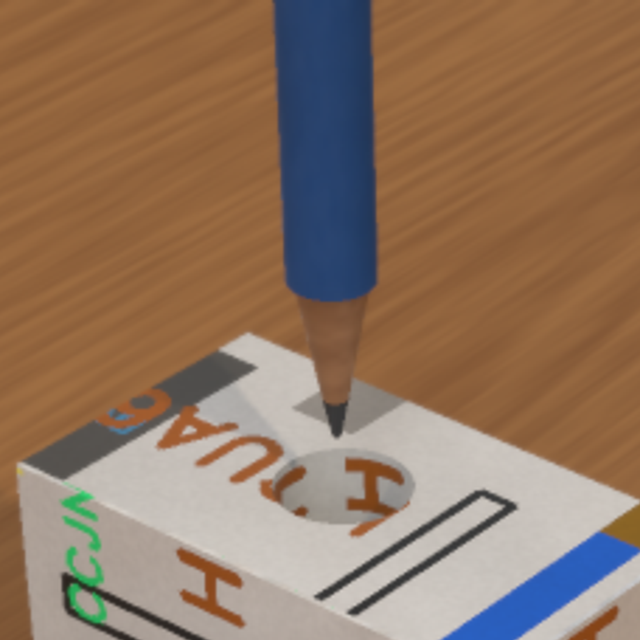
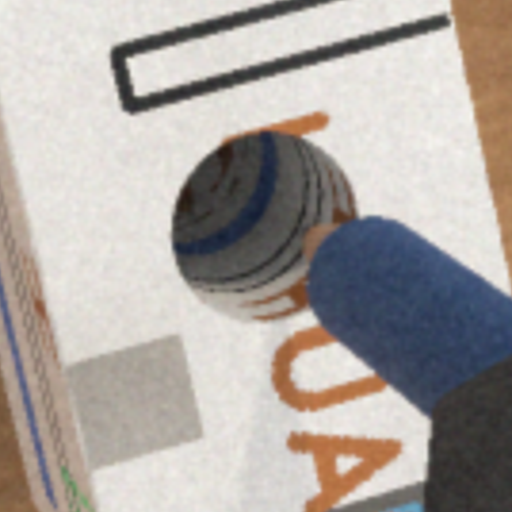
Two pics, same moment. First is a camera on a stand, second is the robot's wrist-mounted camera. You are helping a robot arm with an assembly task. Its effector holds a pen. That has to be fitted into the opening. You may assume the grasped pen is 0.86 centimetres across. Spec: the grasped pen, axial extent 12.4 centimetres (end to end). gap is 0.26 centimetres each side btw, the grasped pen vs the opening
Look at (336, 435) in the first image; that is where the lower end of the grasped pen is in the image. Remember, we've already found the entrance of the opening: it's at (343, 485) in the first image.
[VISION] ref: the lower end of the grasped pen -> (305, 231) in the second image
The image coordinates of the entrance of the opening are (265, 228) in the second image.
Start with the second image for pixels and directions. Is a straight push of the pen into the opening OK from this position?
Yes. It's lined up and straight, so guide it straight in.
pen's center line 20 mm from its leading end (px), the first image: (330, 249)
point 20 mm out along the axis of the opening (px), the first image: (337, 304)
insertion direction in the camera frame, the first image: [-0.05, 0.79, 0.61]
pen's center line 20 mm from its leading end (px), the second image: (383, 291)
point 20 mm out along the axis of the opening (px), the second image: (338, 286)
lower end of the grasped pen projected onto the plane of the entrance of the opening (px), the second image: (282, 214)
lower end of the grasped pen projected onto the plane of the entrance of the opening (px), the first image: (338, 494)
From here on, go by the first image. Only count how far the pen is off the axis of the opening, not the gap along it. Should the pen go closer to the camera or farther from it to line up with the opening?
Farther
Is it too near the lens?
Yes
